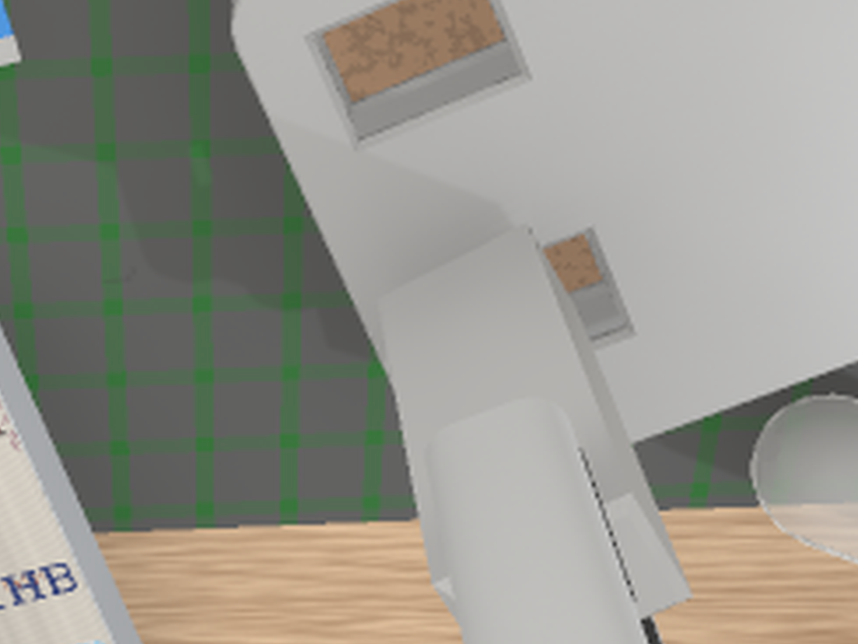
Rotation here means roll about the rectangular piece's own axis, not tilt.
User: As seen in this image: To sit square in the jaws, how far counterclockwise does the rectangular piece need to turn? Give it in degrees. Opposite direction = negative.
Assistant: -6.4
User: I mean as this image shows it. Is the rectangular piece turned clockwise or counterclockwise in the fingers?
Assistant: counterclockwise
